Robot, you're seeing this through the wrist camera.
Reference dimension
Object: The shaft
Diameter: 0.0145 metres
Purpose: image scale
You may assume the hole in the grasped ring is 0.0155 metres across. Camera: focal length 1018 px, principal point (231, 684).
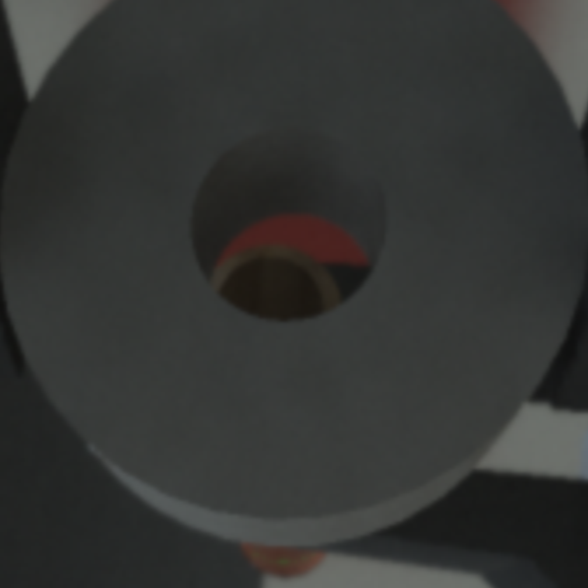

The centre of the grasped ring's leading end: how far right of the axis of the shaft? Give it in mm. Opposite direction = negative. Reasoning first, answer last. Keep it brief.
Leading end at (291, 296), shaft at (268, 310)
Gap along the axis ≈ 2.3 mm
Pushed straight on, it lands at (291, 305)
Its miss has a component of 23.7 px right
Scale that way ≈ 10.48 px/mm
Offset = 23.7 / 10.48 = 2.3 mm
Final answer: +2.3
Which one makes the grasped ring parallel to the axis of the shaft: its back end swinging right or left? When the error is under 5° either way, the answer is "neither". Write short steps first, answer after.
Leading end at (291, 296)
10 mm back along its center line: (289, 249)
If it were straight, that would be at (291, 250)
The difference has a component of 1.6 px left
At about 12.0 px/mm, that's 1.6 / 12.0 = 0.1 mm
Its back end leans asin(0.1 / 10) = 1° that way, so its leading end points right
Final answer: neither
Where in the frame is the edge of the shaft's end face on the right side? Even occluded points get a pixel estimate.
(323, 306)
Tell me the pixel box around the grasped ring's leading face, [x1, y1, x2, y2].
[46, 49, 546, 546]
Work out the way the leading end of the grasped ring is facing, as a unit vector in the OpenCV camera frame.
[0.08, 0.01, 1.00]
